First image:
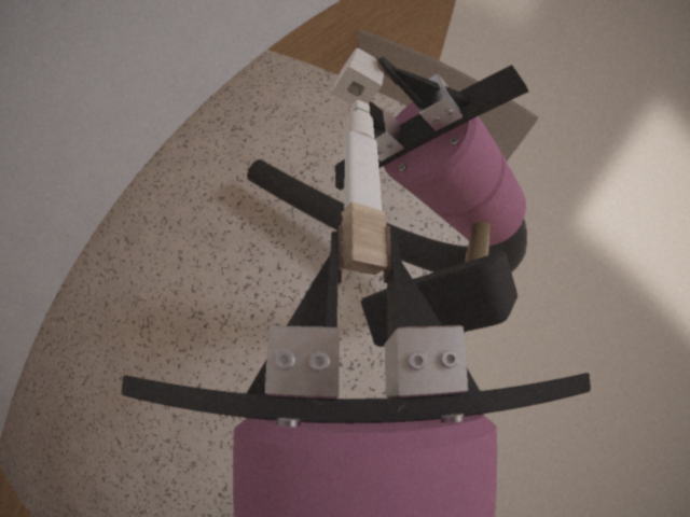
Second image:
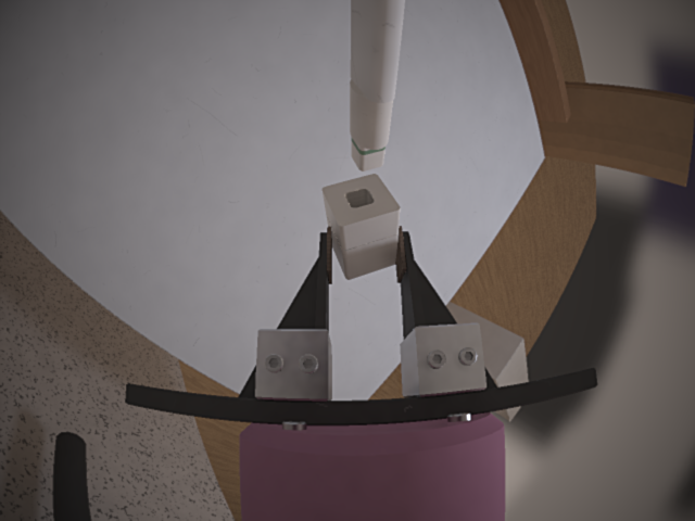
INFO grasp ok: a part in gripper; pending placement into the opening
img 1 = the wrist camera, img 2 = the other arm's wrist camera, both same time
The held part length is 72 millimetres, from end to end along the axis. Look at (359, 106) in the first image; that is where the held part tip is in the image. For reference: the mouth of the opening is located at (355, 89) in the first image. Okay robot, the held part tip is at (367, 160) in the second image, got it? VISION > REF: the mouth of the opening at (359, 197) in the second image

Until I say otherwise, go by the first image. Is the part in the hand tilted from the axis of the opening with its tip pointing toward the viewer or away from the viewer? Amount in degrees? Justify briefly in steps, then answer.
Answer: If it were straight, the part would be seen about 33° from end-on
It's seen about 37° from end-on
Its back end leans 37 - 33 = 4° away from the viewer, so its tip points toward the viewer
Final answer: Toward, 4°

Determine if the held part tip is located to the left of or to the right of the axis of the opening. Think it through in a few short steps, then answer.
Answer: Tip at (359, 106), opening at (355, 89)
Gap along the axis ≈ 14.0 mm
Pushed straight in, it lands at (363, 91)
Its miss has a component of 8.3 px to the right
Scale that way ≈ 2.26 px/mm
Offset = 8.3 / 2.26 = 3.7 mm
Final answer: Right

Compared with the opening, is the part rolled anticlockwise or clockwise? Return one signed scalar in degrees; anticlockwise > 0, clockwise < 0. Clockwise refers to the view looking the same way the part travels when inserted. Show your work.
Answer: Across its tip, its midline runs from (352, 104) to (366, 109)
Matched to the opening, that would run from (352, 103) to (365, 109)
So it's rolled about 2° anticlockwise
Final answer: 2

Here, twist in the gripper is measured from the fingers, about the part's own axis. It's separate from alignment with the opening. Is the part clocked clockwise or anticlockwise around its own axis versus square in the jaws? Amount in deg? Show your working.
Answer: Across its tip, its midline runs from (352, 104) to (366, 109)
Square in the fingers, that would run from (351, 106) to (367, 107)
So it's rolled about 25° clockwise
Final answer: Clockwise, 25°
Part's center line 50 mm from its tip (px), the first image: (363, 204)
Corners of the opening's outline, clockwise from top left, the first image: (353, 80), (366, 87), (358, 98), (345, 91)
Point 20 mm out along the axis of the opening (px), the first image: (348, 112)
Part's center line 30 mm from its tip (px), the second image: (374, 42)
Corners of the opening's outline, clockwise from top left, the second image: (343, 193), (366, 187), (375, 201), (352, 208)
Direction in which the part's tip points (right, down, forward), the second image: [0.01, 0.46, 0.89]
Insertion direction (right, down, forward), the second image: [0.08, 0.61, 0.79]
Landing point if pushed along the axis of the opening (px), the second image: (368, 204)
